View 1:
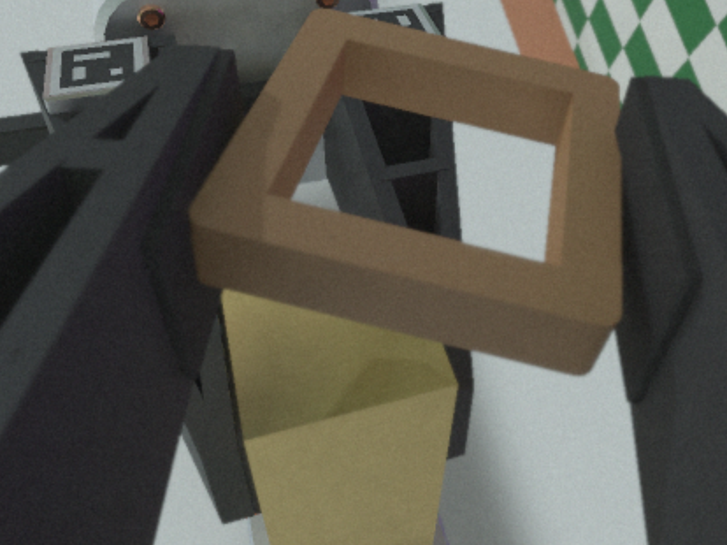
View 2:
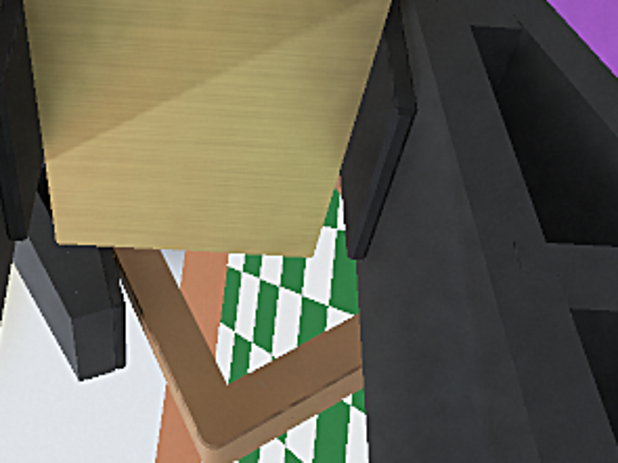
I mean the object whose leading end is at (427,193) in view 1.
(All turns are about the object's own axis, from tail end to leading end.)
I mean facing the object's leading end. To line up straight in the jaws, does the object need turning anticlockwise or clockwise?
Clockwise

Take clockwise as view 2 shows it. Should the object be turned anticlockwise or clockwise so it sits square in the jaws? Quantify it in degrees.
9 degrees clockwise

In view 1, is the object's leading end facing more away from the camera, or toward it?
Away

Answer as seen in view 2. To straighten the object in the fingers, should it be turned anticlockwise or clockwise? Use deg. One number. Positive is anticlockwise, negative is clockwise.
-9

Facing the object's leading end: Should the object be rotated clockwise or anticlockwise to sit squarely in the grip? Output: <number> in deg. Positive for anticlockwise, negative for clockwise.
-9
